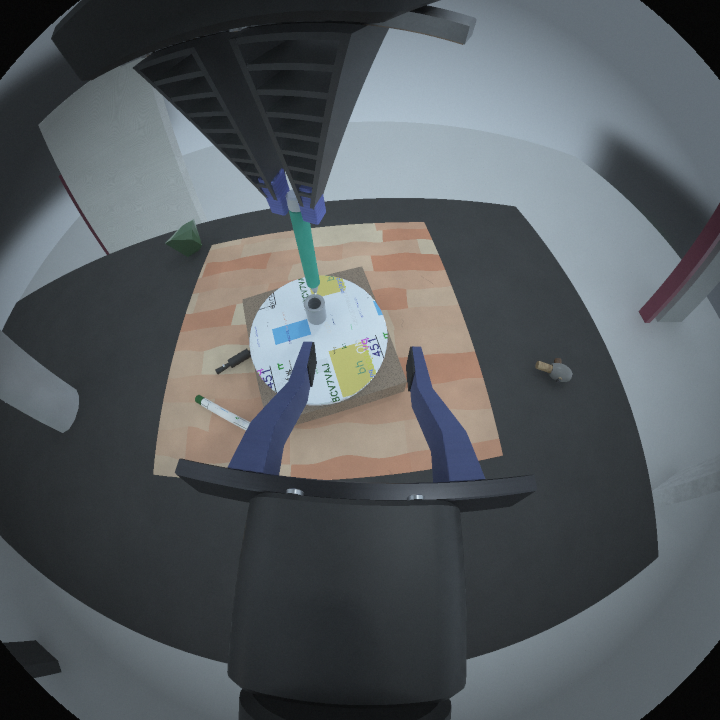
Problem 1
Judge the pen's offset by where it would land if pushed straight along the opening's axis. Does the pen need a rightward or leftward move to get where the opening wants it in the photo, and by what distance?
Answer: Leftward, 2.5 mm
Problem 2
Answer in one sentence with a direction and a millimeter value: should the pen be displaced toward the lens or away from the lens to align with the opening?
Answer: It should be displaced 2.7 mm toward the lens.
